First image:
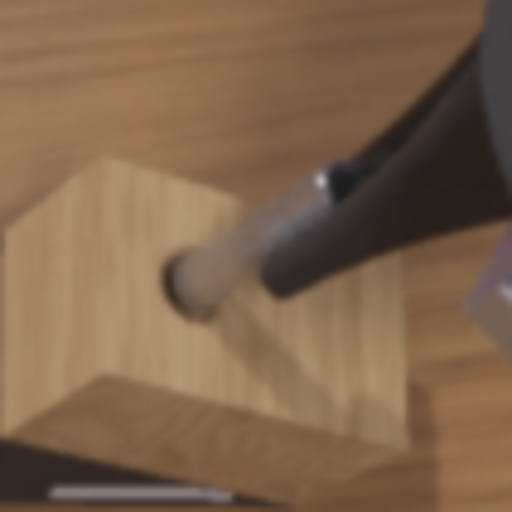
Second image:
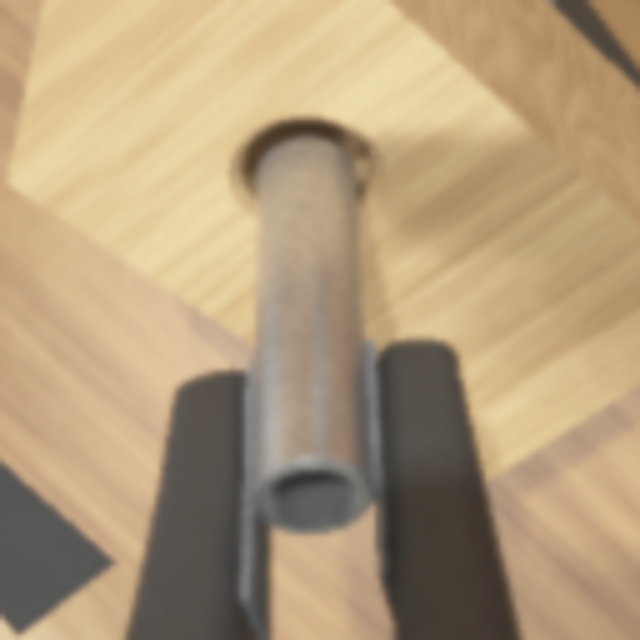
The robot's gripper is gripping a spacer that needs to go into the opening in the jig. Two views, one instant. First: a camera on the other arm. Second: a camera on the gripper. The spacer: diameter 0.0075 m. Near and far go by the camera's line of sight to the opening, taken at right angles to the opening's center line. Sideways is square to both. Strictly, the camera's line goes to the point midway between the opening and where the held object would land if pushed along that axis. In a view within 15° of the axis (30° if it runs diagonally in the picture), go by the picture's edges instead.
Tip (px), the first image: (195, 284)
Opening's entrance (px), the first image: (194, 286)
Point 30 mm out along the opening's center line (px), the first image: (339, 192)
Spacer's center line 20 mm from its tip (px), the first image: (288, 224)
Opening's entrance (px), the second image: (307, 176)
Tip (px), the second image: (307, 176)
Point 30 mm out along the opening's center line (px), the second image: (313, 483)
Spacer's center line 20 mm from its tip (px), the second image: (310, 367)
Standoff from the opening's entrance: 0.2 mm
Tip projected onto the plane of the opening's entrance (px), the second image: (307, 175)
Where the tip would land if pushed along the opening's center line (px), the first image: (194, 285)
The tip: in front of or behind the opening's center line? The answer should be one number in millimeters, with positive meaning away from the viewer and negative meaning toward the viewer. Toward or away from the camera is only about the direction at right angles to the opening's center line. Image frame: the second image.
-0.1
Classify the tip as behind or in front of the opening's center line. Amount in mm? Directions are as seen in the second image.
0.1 mm in front
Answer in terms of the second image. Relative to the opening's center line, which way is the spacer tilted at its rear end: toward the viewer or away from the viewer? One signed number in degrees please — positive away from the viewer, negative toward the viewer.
0
